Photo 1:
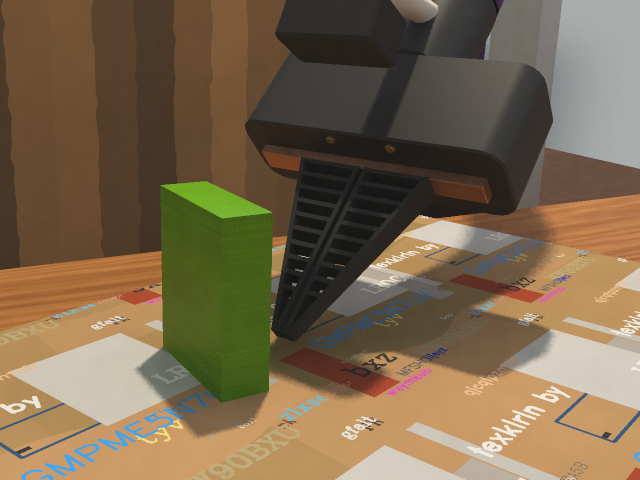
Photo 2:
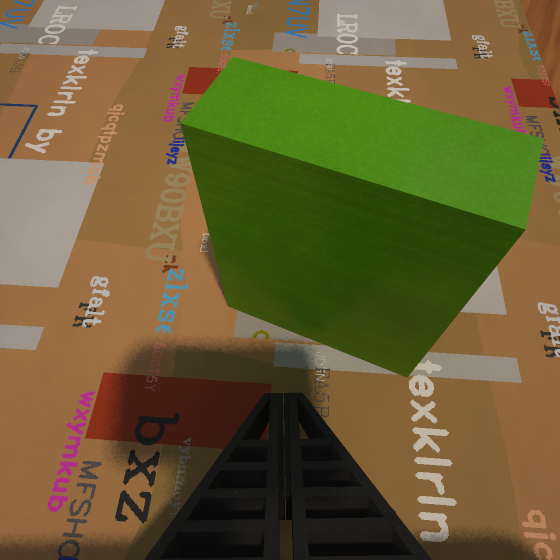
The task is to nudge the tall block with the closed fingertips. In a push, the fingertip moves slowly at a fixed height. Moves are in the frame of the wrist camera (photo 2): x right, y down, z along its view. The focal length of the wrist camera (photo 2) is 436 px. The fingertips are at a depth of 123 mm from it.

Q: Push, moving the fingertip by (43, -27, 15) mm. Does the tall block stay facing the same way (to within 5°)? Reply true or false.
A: false

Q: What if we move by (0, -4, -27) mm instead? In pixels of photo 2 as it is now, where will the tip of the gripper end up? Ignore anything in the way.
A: (284, 419)
